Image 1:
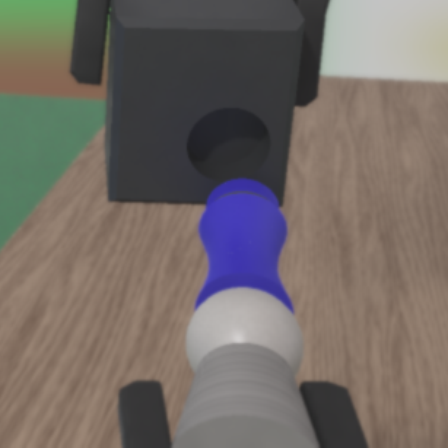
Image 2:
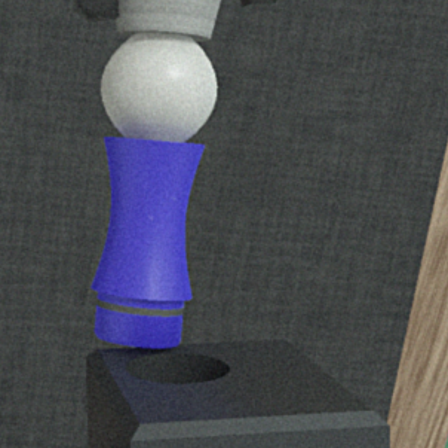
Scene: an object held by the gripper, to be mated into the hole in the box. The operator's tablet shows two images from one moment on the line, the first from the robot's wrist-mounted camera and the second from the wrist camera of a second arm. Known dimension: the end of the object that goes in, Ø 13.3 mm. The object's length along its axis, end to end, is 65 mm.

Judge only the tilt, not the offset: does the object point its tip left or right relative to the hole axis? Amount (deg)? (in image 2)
left, 6.1°
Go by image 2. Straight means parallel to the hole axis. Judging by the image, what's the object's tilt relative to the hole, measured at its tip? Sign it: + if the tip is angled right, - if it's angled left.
-6.1°
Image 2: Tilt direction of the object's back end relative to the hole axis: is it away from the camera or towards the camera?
away
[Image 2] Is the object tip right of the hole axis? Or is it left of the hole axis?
left
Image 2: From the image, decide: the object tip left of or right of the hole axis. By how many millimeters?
left, 5.8 mm
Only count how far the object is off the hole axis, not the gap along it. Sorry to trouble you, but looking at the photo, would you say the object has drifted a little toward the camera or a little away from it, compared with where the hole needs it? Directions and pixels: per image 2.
away
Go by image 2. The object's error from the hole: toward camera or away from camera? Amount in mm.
Away from camera, 11.3 mm.
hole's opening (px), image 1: (228, 145)
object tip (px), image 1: (242, 208)
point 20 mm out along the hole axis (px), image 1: (244, 198)
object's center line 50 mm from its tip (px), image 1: (244, 395)
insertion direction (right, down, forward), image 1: [0.07, -0.39, 0.92]
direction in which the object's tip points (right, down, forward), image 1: [0.20, -0.46, 0.87]
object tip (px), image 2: (137, 339)
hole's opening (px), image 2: (177, 367)
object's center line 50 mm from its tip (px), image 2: (164, 15)
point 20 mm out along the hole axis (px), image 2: (174, 229)
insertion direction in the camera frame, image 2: [0.03, 1.00, 0.09]
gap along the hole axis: 1.0 mm
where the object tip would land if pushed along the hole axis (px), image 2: (137, 346)
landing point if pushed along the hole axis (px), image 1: (241, 205)
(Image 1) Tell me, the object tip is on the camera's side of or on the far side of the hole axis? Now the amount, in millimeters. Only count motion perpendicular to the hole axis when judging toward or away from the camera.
far side, 12.7 mm
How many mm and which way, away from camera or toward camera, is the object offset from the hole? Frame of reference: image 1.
12.7 mm away from the camera.
